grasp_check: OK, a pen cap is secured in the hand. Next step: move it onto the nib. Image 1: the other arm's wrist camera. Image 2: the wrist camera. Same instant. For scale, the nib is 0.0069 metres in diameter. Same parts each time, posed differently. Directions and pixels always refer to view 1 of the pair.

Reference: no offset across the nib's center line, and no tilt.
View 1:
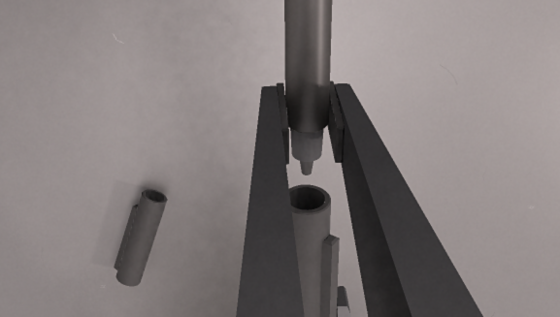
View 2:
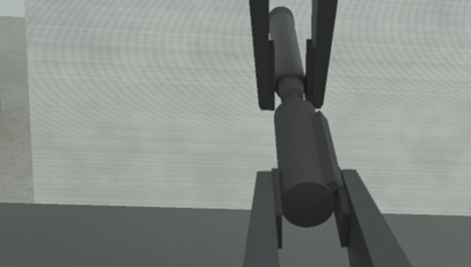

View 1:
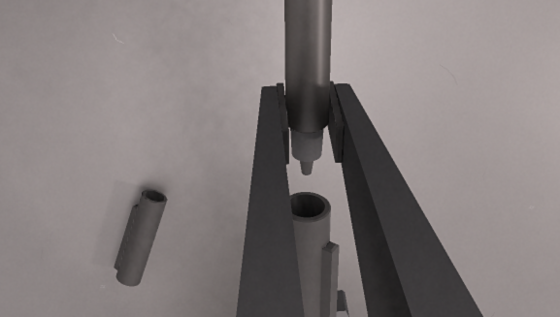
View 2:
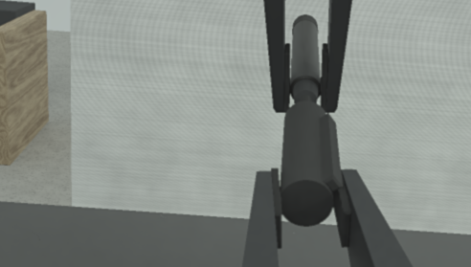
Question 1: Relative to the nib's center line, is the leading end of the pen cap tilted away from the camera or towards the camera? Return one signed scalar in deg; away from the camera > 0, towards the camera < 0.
0
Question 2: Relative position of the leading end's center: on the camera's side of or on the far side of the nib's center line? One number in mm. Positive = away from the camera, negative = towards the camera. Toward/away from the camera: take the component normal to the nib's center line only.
0
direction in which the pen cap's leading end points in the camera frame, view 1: [-0.04, -0.87, -0.50]

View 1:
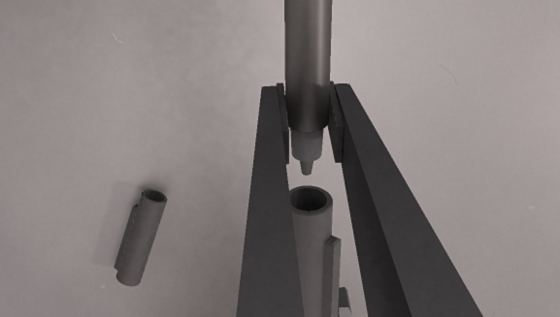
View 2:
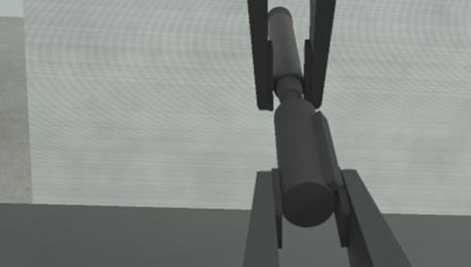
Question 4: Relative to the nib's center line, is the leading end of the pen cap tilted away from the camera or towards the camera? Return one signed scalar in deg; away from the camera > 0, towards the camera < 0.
0
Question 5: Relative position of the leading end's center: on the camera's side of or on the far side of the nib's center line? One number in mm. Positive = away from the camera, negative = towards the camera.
0
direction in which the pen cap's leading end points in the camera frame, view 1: [-0.04, -0.87, -0.50]

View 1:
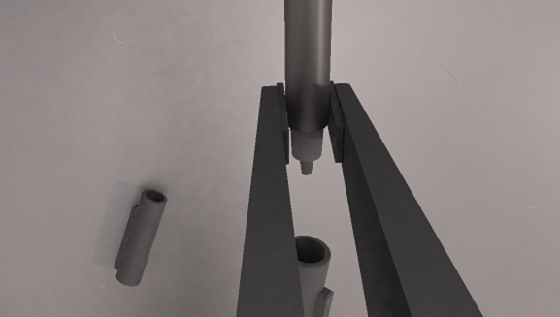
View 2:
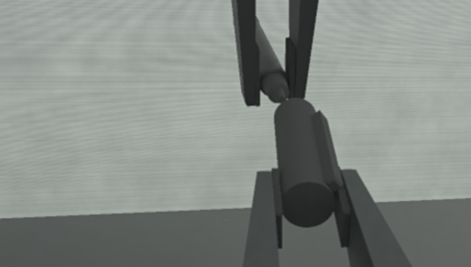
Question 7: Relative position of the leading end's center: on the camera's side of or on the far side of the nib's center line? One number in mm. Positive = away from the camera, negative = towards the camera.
-3
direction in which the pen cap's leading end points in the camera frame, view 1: [0.09, -0.86, -0.50]

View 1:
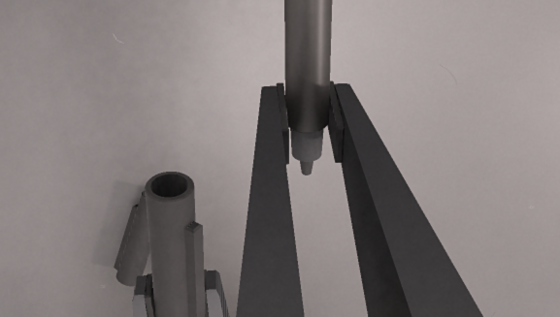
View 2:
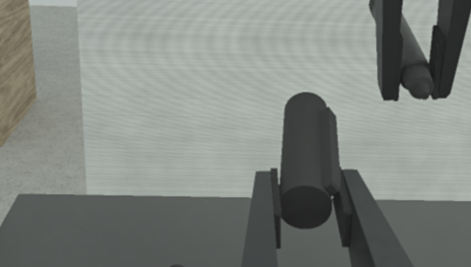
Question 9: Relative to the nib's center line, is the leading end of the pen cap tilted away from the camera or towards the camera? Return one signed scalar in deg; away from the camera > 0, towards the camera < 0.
-2
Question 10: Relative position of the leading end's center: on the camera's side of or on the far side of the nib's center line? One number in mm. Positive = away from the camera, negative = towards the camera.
2
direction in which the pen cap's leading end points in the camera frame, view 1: [0.01, -0.85, -0.53]

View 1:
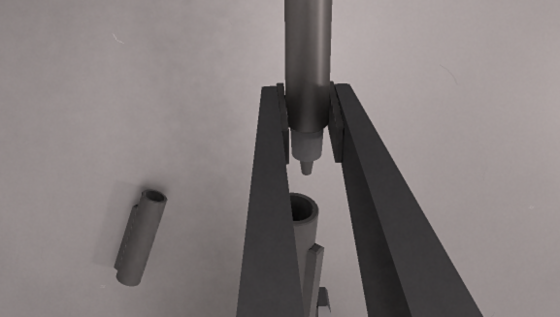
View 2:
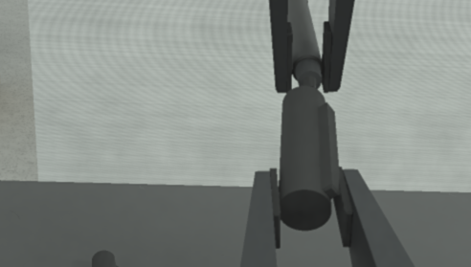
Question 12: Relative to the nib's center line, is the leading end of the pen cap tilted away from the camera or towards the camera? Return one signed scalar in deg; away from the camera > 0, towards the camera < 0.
-4
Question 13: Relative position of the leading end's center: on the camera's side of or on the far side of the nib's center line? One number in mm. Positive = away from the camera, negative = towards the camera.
-1
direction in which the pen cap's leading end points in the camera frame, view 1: [0.02, -0.83, -0.56]
